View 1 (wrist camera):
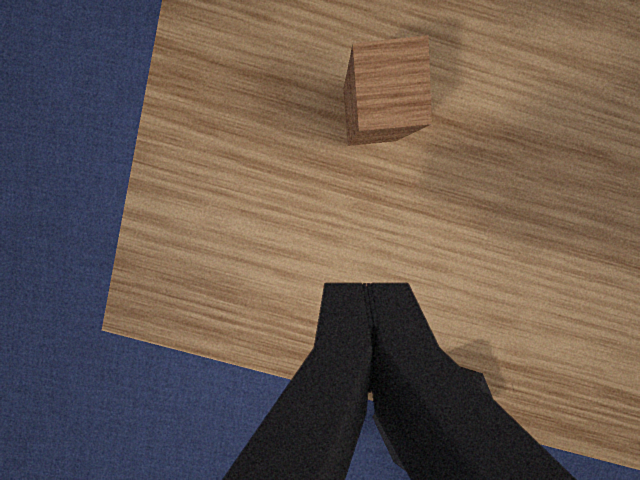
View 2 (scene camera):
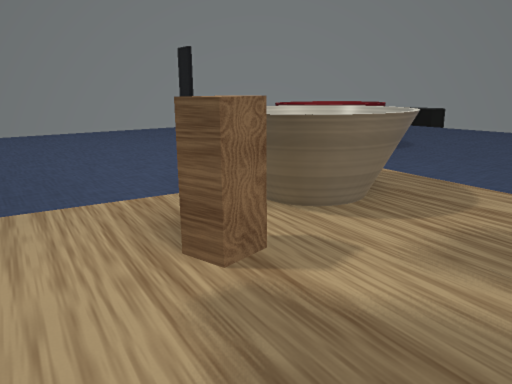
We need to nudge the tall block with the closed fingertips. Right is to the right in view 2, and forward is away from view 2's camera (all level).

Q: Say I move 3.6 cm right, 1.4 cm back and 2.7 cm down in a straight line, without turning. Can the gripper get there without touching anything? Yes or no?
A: Yes
